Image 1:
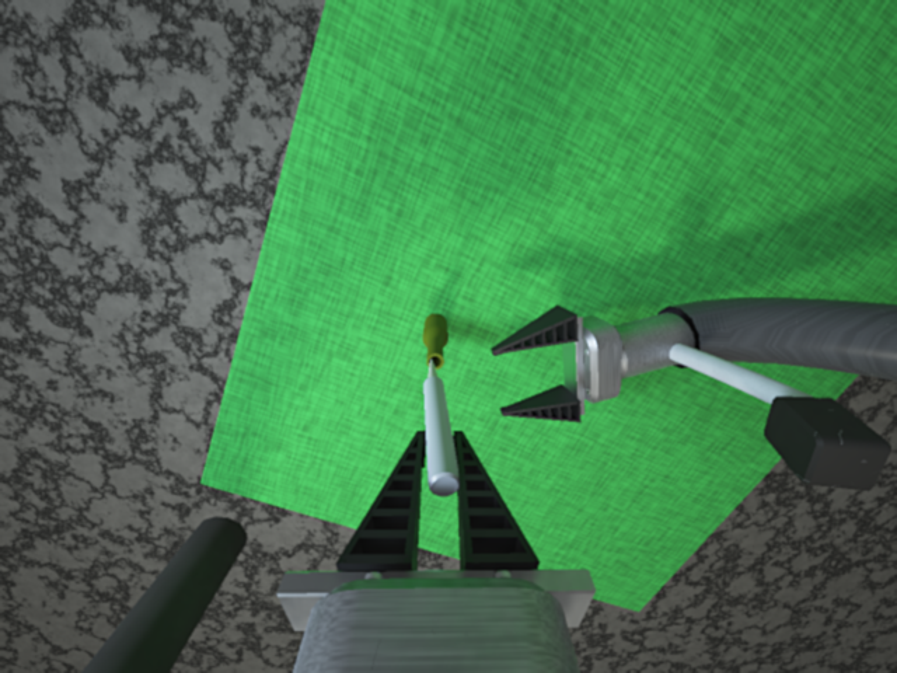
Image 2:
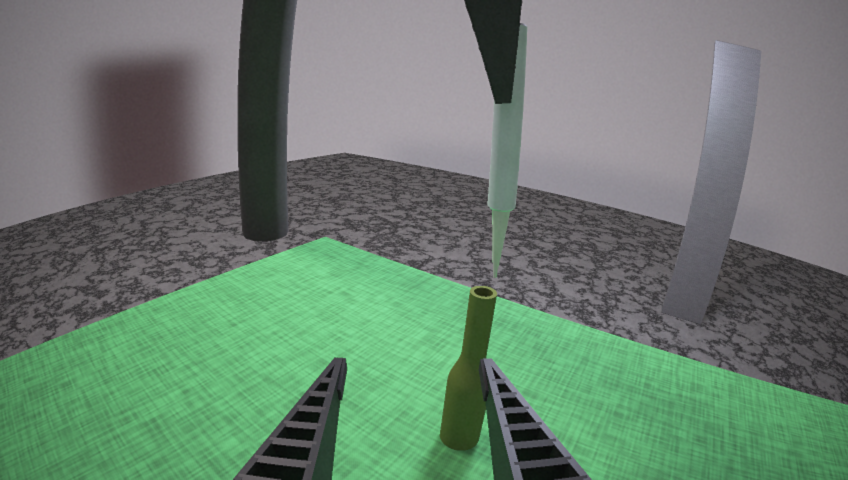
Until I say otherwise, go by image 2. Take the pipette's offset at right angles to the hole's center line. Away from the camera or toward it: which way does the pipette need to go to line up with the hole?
toward
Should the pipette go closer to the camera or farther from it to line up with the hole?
Closer
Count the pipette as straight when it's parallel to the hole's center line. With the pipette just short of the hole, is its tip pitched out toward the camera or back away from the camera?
Back away from the camera
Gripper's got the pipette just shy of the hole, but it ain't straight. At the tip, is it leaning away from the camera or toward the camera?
Away
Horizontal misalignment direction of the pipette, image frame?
right
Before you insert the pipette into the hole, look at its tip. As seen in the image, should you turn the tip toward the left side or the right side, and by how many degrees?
The left side, 2.3 degrees
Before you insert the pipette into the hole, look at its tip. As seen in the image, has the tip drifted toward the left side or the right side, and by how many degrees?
The right side, 2.3 degrees
